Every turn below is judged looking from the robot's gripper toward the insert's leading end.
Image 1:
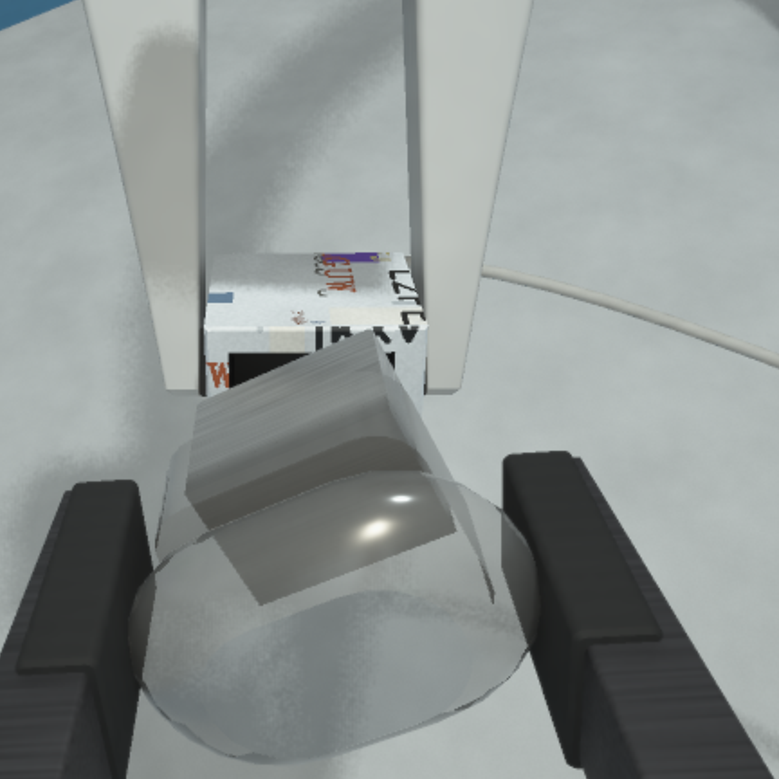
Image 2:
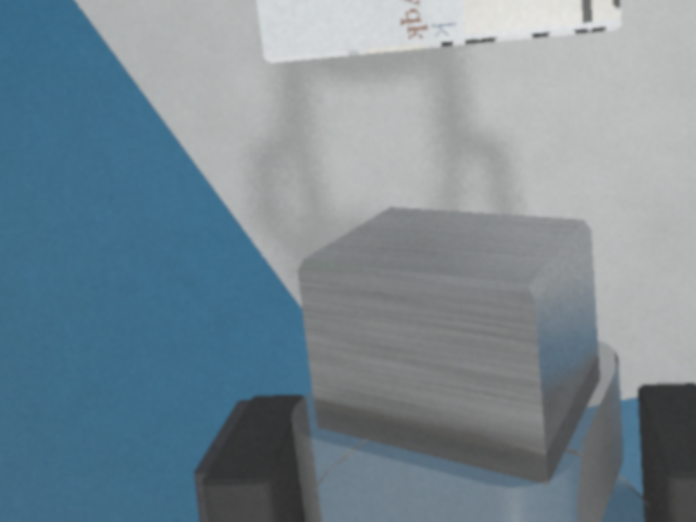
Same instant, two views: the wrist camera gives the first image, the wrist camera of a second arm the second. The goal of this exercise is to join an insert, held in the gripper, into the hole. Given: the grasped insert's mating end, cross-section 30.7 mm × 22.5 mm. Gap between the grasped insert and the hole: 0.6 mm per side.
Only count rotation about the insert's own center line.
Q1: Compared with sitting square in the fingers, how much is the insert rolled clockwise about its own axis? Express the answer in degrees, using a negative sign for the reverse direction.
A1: -22
